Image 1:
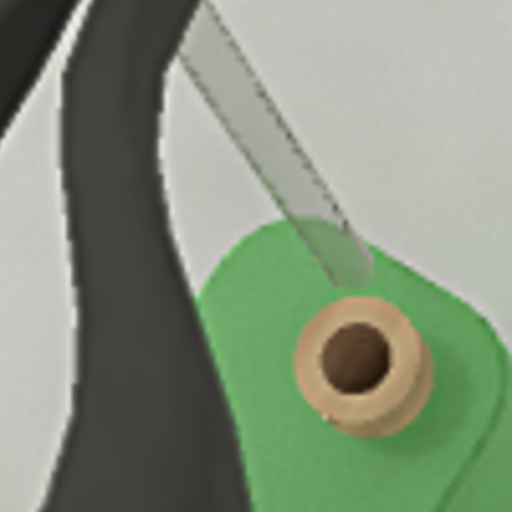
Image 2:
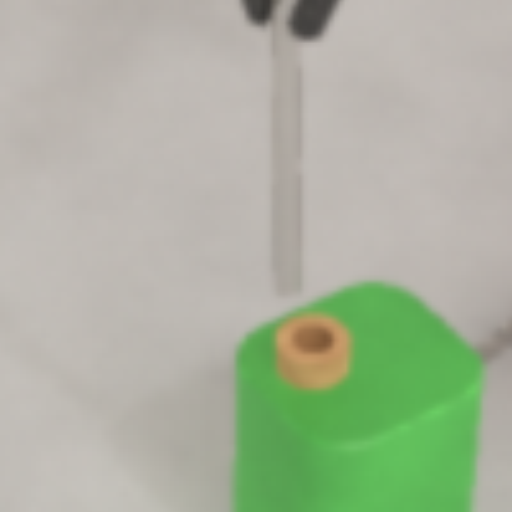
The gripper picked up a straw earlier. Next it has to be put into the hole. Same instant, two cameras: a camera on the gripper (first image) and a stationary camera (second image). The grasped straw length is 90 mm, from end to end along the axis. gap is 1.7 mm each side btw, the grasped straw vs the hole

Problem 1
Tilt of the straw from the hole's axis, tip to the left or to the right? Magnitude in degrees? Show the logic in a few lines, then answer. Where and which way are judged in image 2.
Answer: Tip at (287, 287)
50 mm back along its center line: (285, 97)
If it were straight, that would be at (291, 89)
The difference has a component of 5.9 px to the left
At about 5.34 px/mm, that's 5.9 / 5.34 = 1.1 mm
Its upper end leans asin(1.1 / 50) = 1° that way, so its tip points to the right
=> right, 1°
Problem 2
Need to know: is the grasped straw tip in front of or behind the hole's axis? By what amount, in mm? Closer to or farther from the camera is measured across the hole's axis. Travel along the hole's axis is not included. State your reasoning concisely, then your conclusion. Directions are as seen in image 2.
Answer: Image 2: tip at (287, 287), hole at (313, 339)
Image 1: tip at (350, 266), hole at (356, 358)
Let g be the gap along the axis, d the offset away from image 2's camera, and s the offset to the right in image 2
s ≈ -5.5 mm
In image 2 it looks 10.1 mm out along the axis: 0.73 g + 0.68 d = 10.1
In image 1 it looks 7.7 mm out along the axis: 0.39 g - 0.85 d + 0.34 s = 7.7
Solving: g = 17.0 mm, d = -3.4 mm
=> in front, 3.4 mm
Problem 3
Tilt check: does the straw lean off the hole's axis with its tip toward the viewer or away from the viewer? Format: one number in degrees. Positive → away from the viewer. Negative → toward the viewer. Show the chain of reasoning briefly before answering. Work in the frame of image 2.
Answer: Tip at (287, 287)
50 mm back along its center line: (285, 97)
If it were straight, that would be at (291, 89)
The difference has a component of 7.8 px toward the viewer
At about 3.31 px/mm, that's 7.8 / 3.31 = 2.4 mm
Its upper end leans asin(2.4 / 50) = 3° that way, so its tip points away from the viewer
=> 3
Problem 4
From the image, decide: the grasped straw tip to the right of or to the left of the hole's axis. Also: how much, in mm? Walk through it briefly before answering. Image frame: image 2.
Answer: Tip at (287, 287), hole at (313, 339)
Gap along the axis ≈ 16.9 mm
Pushed straight in, it lands at (285, 349)
Its miss has a component of 27.0 px to the left
Scale that way ≈ 4.93 px/mm
Offset = 27.0 / 4.93 = 5.5 mm
=> left, 5.5 mm
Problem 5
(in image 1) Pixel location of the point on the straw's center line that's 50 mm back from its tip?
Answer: (206, 50)
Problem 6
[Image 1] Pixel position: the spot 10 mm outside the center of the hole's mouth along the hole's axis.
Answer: (332, 332)
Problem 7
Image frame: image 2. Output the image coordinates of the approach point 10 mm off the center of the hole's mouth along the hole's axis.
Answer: (314, 302)
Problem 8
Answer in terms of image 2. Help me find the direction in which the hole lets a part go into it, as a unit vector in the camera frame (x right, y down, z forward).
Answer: [-0.03, 0.74, 0.67]
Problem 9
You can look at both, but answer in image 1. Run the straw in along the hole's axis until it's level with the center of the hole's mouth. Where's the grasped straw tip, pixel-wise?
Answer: (389, 315)
